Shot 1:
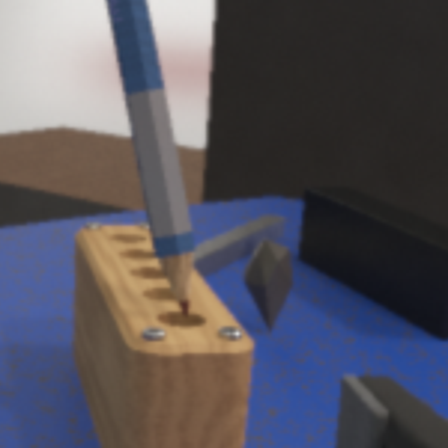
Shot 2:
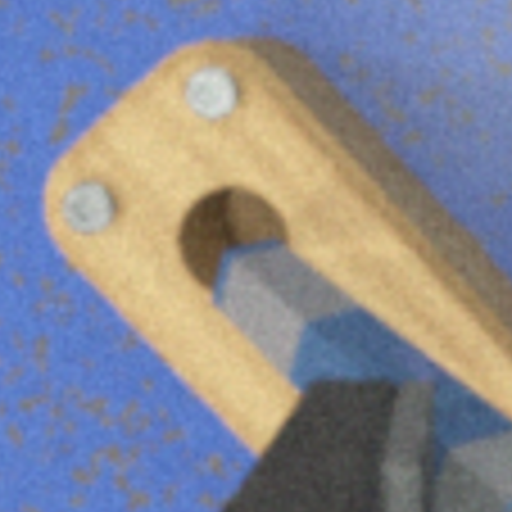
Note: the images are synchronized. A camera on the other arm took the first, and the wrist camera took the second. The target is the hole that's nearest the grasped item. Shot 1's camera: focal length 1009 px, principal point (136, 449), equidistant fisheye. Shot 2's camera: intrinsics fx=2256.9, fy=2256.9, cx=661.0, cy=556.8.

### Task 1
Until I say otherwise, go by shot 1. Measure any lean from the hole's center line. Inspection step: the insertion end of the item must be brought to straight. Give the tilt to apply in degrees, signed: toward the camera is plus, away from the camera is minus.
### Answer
-11°
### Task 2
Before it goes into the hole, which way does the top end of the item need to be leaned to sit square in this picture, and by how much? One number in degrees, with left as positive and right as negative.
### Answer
-14°
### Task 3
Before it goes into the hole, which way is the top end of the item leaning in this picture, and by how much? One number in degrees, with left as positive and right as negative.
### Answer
14°
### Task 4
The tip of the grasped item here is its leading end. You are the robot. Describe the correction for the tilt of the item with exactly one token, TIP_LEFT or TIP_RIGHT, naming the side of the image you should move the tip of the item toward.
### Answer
TIP_LEFT
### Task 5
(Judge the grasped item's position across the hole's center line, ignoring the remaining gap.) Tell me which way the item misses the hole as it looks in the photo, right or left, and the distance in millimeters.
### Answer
Right, 1 millimeter
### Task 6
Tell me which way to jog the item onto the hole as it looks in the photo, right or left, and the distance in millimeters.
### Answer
Left, 1 millimeter
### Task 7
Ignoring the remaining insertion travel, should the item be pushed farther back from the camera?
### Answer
No.
